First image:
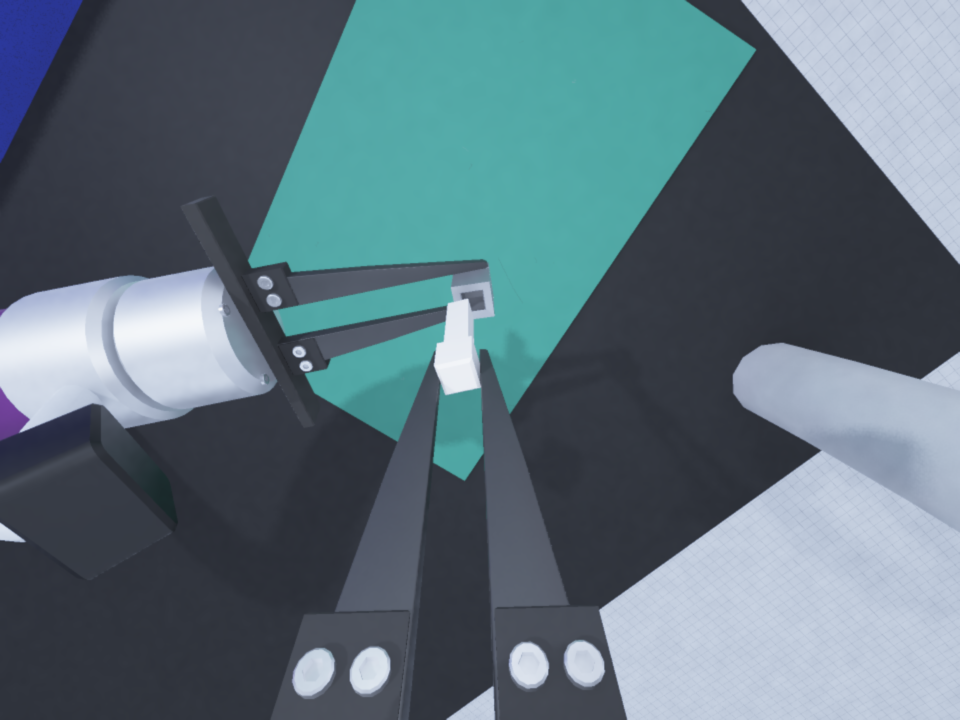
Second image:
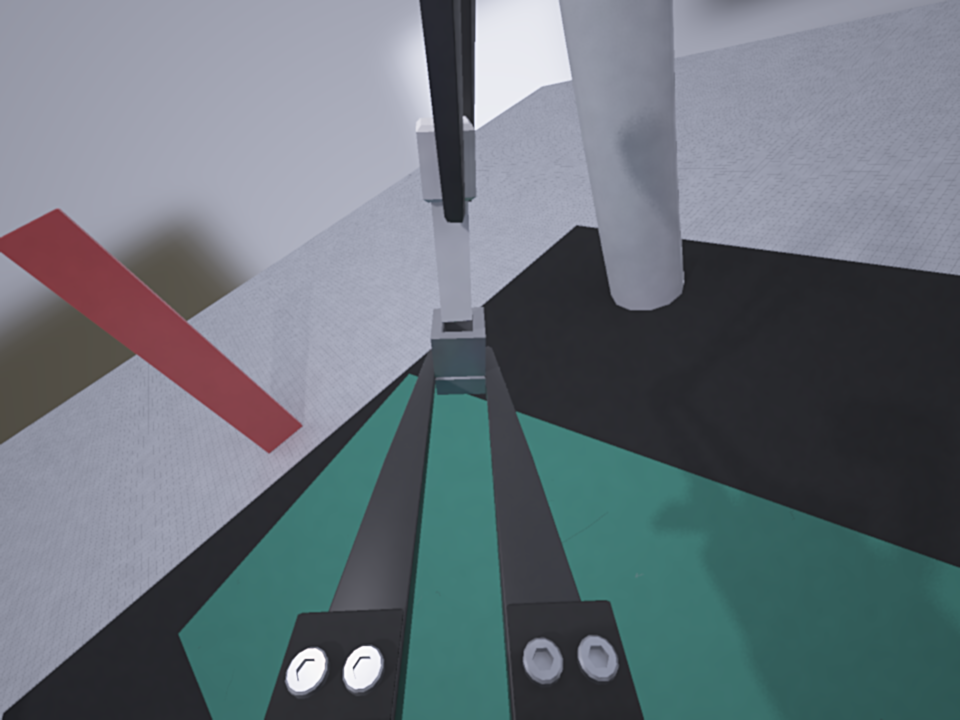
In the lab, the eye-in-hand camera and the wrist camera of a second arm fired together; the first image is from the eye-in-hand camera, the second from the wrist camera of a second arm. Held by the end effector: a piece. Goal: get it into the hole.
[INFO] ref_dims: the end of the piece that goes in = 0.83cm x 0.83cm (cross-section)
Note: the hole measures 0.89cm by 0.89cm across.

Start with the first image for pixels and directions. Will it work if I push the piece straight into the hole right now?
Not yet. Twist the piece 5° clockwise, as seen from its back end. Move the piece 4.8 mm to the right and 0.9 mm toward the viewer. Then slide it straight in.
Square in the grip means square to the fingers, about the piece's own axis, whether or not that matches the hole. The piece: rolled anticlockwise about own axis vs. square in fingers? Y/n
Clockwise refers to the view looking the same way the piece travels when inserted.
yes
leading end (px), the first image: (460, 310)
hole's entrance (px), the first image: (473, 302)
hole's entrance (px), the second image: (458, 322)
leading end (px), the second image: (455, 313)
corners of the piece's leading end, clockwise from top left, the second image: (440, 306), (469, 304), (472, 320), (441, 322)
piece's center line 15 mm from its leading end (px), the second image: (452, 264)
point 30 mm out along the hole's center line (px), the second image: (452, 224)
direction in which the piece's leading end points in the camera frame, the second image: [0.01, 0.77, 0.63]
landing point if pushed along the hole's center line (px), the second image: (457, 331)
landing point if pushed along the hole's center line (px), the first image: (461, 303)
